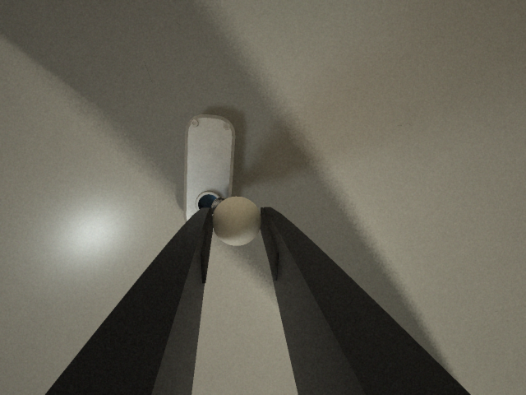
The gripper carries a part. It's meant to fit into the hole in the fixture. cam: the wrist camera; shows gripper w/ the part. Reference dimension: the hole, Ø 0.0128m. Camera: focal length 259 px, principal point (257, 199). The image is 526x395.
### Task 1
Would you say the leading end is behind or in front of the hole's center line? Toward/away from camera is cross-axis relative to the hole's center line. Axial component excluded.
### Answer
in front
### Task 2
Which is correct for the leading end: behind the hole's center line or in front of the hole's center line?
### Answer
in front
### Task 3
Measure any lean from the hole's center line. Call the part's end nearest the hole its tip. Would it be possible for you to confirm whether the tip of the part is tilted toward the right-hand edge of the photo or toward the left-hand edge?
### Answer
It is tilted toward the left-hand edge.
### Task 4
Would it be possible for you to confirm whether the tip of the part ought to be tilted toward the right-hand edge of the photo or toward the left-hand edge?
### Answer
It ought to be tilted toward the right-hand edge.
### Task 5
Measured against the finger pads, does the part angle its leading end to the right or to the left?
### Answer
left
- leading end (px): (221, 206)
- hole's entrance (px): (208, 204)
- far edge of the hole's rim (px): (207, 214)
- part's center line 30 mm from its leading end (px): (239, 223)
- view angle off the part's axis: 23 degrees
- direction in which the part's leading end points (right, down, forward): [-0.41, -0.24, 0.88]
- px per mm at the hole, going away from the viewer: 1.6
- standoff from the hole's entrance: 8.6 mm
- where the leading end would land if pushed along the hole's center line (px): (221, 202)
